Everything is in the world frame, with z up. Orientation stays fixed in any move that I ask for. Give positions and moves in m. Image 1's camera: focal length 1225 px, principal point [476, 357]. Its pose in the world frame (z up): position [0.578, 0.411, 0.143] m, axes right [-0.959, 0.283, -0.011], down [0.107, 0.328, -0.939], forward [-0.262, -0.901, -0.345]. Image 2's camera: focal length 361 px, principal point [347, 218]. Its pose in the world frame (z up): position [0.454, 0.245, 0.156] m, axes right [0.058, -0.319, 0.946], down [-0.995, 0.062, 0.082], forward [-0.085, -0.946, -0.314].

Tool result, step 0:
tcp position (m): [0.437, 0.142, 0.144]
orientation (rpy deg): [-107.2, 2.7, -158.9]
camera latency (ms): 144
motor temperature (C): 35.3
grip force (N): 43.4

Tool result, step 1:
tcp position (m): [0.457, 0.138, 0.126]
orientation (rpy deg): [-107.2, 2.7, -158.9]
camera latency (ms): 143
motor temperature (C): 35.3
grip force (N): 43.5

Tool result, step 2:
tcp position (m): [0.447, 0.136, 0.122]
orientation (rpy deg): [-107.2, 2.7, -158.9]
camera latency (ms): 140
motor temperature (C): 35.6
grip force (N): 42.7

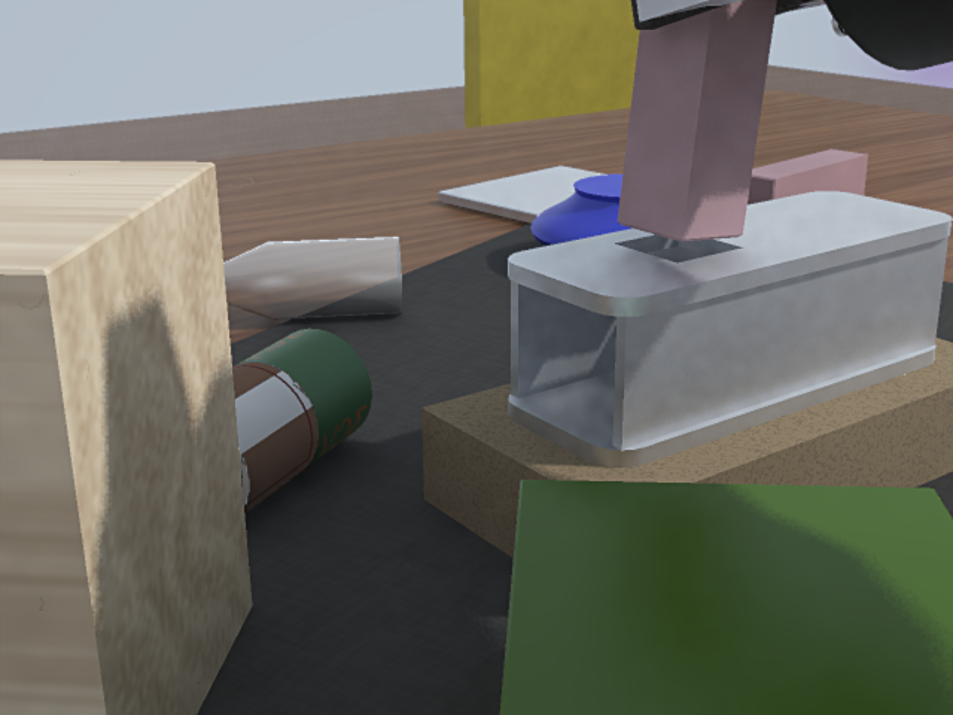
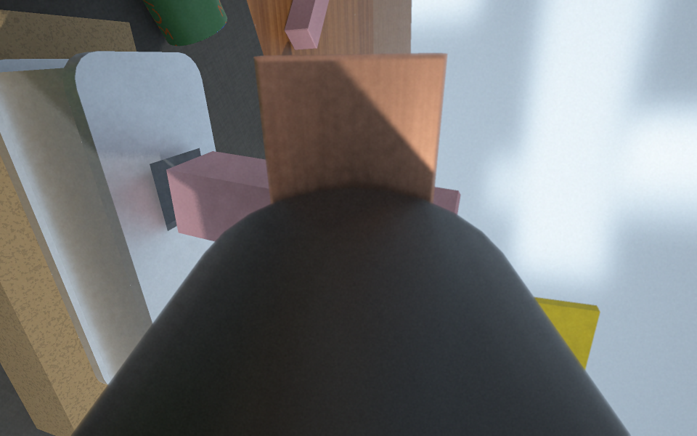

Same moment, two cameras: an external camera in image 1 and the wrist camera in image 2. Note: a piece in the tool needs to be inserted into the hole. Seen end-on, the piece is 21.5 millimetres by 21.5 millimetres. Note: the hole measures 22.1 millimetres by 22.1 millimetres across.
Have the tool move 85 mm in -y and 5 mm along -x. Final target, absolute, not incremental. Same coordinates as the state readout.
[0.442, 0.051, 0.122]
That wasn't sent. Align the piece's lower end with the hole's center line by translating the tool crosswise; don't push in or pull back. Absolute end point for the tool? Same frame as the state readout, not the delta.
[0.448, 0.137, 0.122]
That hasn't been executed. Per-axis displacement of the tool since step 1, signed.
[-0.010, -0.002, -0.004]
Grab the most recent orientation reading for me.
[-107.2, 2.7, -158.9]
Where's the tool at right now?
[0.447, 0.136, 0.122]
